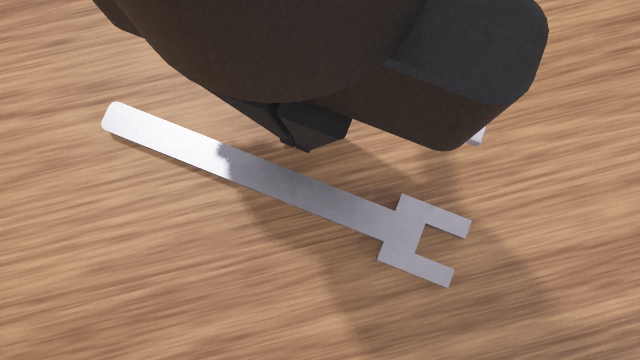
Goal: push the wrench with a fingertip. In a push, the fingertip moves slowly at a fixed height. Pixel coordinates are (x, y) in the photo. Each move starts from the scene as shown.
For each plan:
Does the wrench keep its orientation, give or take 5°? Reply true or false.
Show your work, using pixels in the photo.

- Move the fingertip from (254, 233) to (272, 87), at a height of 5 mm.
Center of mass: (295, 189)
Looking along the push, its line passes 18 mm left of the center of mass.
Pushing on the left turns it clockwise.
Answer: false

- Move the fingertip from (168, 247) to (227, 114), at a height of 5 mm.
Center of mass: (295, 189)
Looking along the push, its line passes 48 mm left of the center of mass.
Pushing on the left turns it clockwise.
Answer: false
